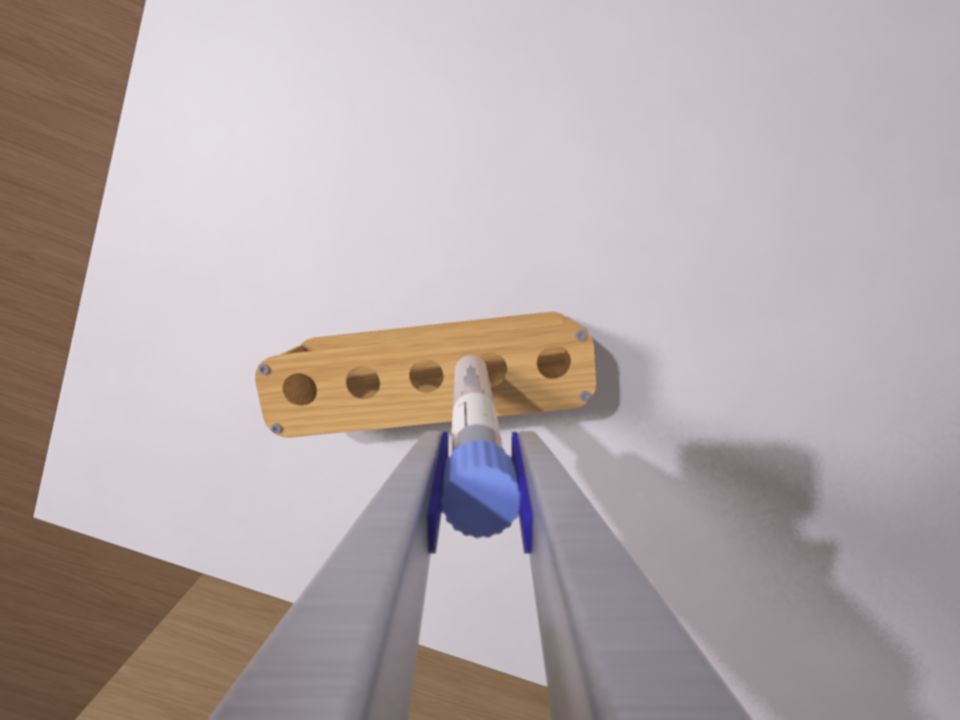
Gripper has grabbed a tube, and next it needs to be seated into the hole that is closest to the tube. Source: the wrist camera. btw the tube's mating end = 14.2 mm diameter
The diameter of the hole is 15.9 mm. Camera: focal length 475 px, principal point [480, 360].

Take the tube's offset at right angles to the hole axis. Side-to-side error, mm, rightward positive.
-8.6 mm
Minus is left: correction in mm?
8.6 mm
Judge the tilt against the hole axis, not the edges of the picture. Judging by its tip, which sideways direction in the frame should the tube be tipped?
Right
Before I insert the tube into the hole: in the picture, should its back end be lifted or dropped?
Lifted
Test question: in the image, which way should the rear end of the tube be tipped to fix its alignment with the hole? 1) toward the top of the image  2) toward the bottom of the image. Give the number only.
1
